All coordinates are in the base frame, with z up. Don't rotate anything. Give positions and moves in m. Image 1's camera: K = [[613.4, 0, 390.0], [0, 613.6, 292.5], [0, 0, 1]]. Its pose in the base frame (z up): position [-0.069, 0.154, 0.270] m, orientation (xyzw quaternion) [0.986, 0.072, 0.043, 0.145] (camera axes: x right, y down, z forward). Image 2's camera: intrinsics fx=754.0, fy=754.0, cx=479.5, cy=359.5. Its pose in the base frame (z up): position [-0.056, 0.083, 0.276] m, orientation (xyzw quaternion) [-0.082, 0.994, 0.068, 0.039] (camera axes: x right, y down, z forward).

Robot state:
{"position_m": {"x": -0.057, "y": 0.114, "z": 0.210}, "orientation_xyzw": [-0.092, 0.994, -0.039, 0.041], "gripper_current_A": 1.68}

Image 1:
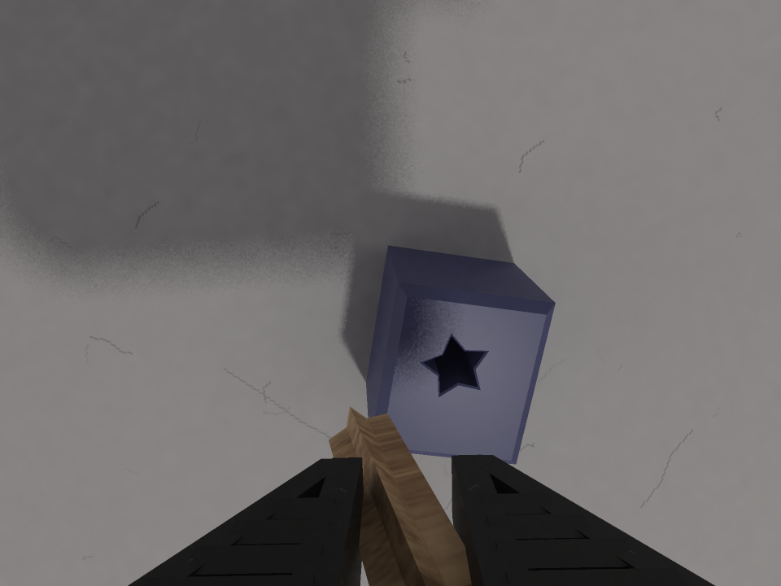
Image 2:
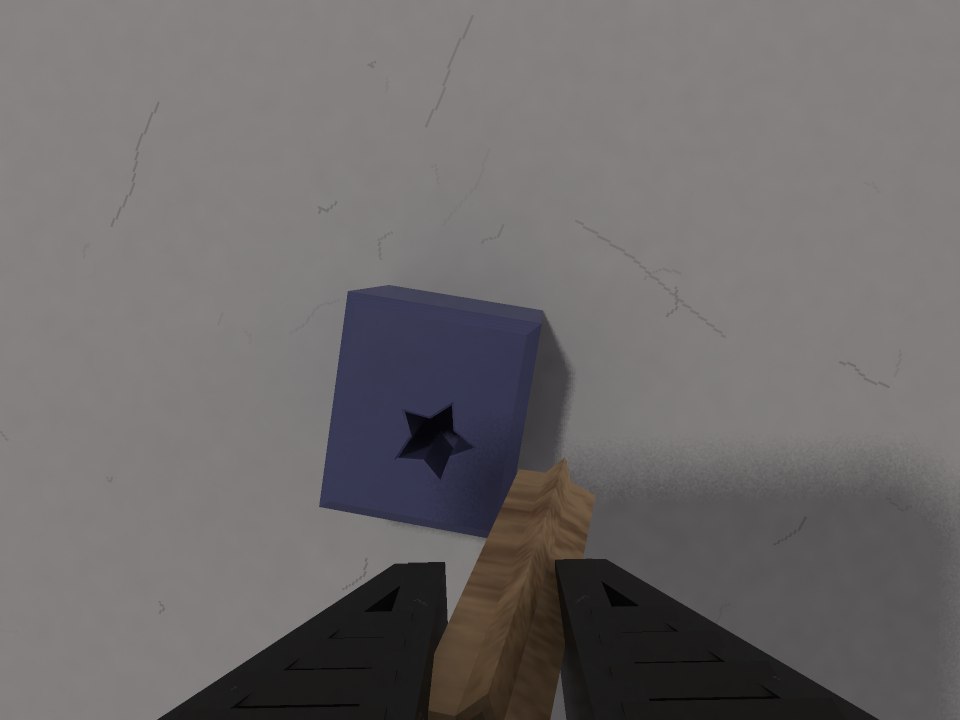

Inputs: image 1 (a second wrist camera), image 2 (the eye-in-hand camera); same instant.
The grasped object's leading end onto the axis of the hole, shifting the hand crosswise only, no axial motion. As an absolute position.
{"x": -0.040, "y": 0.117, "z": 0.210}
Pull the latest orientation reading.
[-0.092, 0.994, -0.039, 0.041]
